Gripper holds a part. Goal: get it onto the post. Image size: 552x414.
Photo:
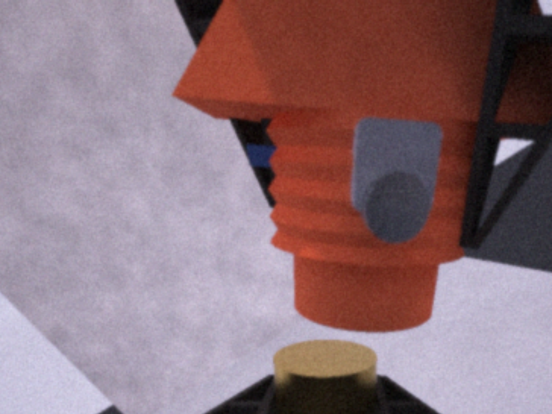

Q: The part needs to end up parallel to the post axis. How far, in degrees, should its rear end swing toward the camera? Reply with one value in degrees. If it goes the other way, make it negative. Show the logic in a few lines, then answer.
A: Leading end at (362, 307)
30 mm back along its center line: (374, 142)
If it were straight, that would be at (366, 143)
The difference has a component of 2.1 px toward the camera
At about 0.87 px/mm, that's 2.1 / 0.87 = 2.4 mm
Its rear end leans asin(2.4 / 30) = 5° that way, so its leading end points away from the camera
Answer: -5
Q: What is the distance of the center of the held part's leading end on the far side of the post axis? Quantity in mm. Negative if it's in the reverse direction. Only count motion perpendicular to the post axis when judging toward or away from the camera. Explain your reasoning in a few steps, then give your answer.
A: Leading end at (362, 307), post at (325, 355)
Gap along the axis ≈ 12.0 mm
Pushed straight on, it lands at (361, 361)
Its miss has a component of 5.2 px toward the camera
Scale that way ≈ 1.63 px/mm
Offset = 5.2 / 1.63 = 3.2 mm
Answer: -3.2
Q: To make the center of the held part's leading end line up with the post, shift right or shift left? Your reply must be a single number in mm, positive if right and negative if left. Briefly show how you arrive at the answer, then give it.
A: Leading end at (362, 307), post at (325, 355)
Gap along the axis ≈ 12.0 mm
Pushed straight on, it lands at (361, 361)
Its miss has a component of 36.3 px right
Scale that way ≈ 4.51 px/mm
Offset = 36.3 / 4.51 = 8.0 mm
Answer: -8.0
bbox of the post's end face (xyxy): [273, 339, 377, 376]
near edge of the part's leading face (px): (366, 333)
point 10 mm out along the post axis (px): (324, 312)
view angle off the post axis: 69 deg
